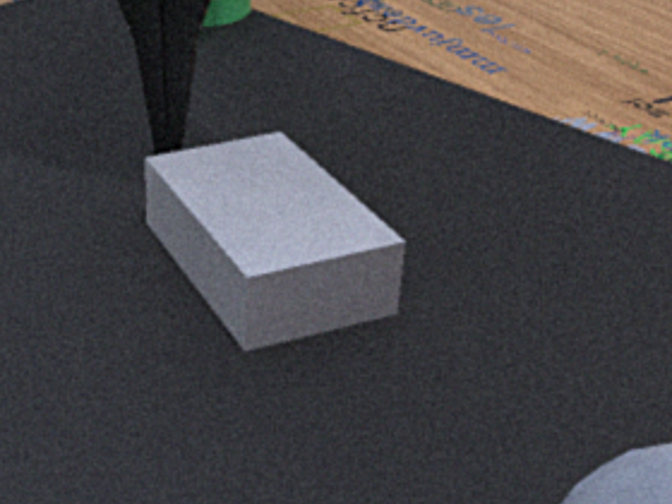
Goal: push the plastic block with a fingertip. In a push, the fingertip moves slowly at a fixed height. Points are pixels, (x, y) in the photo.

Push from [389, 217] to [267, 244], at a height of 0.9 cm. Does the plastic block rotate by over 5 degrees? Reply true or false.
false
